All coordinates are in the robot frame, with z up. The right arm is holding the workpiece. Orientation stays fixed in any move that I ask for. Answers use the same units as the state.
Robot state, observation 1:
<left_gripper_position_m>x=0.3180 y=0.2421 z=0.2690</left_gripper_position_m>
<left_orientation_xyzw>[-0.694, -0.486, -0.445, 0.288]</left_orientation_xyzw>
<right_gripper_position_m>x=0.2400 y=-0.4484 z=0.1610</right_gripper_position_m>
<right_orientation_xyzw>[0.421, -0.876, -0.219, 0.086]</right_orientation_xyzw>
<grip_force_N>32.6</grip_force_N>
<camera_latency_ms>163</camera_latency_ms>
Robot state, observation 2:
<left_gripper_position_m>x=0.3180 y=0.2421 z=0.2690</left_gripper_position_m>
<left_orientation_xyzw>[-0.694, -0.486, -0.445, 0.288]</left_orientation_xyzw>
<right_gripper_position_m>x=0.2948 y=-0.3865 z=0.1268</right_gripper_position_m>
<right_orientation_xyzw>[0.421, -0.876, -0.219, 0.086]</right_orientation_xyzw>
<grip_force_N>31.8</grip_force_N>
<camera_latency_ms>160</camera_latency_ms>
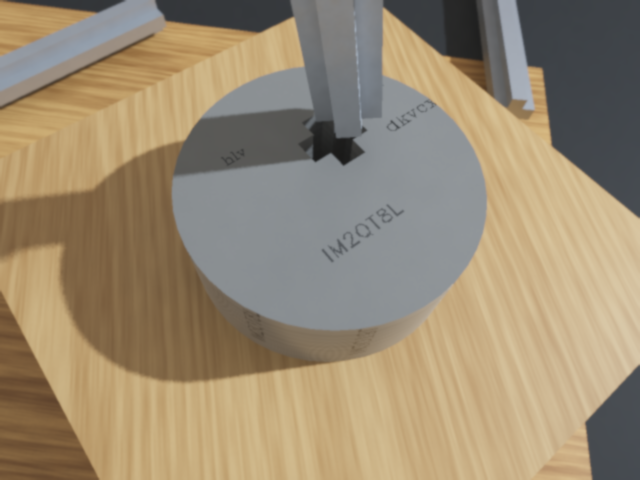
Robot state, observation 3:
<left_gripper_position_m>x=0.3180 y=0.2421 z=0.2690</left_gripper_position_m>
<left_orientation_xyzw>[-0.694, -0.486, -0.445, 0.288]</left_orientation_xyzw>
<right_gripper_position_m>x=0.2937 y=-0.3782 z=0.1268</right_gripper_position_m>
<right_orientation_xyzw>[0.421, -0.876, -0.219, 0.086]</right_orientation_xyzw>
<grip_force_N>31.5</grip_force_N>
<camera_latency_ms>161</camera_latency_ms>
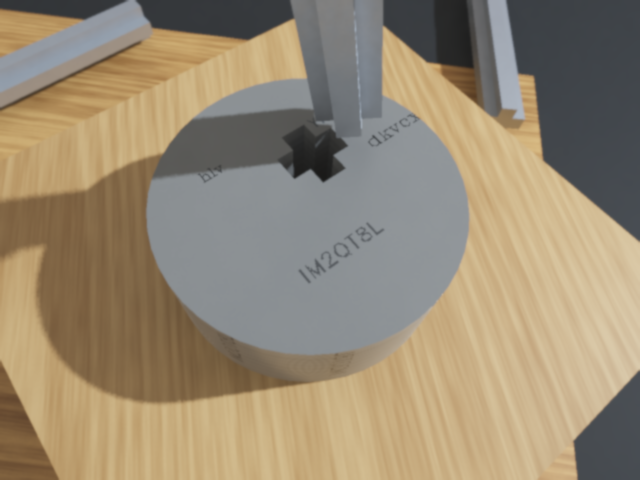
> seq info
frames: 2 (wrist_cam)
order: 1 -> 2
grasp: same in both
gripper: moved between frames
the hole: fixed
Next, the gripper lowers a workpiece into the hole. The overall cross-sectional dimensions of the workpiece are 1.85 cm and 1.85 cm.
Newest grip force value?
31.5 N
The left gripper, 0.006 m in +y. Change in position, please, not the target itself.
x=0.0000 y=0.0060 z=0.0000
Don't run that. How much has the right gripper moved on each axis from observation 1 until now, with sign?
x=0.0537 y=0.0702 z=-0.0342
